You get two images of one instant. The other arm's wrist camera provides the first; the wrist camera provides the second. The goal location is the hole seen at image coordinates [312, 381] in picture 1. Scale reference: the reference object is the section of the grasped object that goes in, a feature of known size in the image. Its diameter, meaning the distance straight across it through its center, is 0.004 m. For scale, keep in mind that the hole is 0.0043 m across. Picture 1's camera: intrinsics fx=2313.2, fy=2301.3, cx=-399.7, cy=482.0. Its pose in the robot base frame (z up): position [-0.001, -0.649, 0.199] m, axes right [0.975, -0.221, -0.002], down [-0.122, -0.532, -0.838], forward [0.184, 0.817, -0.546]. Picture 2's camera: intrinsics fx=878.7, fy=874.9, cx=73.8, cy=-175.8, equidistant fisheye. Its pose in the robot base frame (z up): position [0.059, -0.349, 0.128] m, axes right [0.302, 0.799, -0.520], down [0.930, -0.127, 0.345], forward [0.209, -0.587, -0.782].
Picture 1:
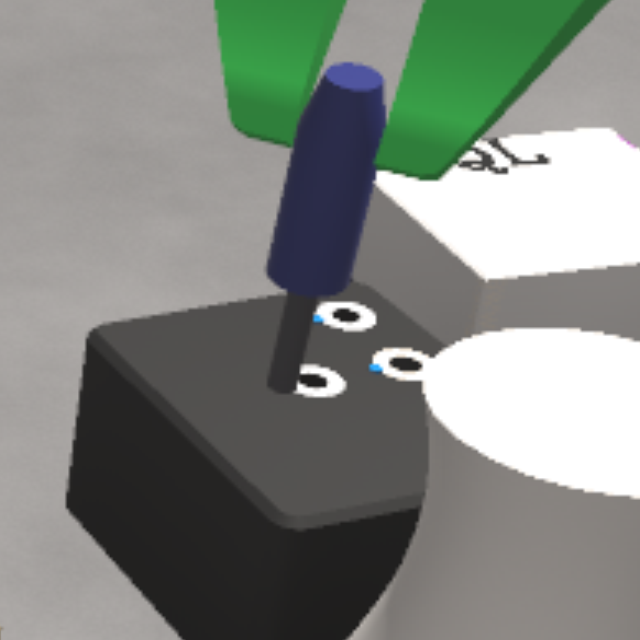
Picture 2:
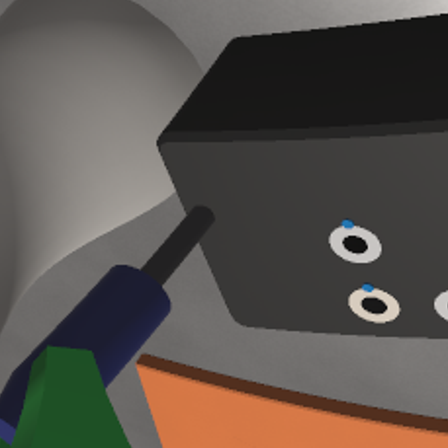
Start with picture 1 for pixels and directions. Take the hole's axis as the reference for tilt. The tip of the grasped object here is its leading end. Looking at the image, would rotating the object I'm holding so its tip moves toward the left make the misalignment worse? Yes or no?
Yes

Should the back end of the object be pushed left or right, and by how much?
Left, 2°

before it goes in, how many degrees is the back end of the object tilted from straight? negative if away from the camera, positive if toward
+5°

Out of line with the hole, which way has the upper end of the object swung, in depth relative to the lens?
Toward the lens

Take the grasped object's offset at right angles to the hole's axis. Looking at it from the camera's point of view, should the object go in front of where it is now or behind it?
behind

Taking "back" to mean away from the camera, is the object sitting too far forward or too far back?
too far forward

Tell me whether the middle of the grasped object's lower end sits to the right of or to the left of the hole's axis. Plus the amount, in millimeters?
4.0 mm left
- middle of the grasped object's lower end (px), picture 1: (281, 388)
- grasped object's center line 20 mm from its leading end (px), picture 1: (310, 261)
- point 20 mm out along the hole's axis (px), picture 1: (337, 256)
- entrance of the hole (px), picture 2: (355, 244)
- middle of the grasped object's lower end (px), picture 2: (205, 212)
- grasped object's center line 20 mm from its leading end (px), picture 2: (131, 300)
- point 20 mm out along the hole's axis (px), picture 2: (312, 336)
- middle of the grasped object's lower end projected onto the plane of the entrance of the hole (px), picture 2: (235, 166)
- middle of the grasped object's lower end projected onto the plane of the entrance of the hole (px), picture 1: (267, 460)
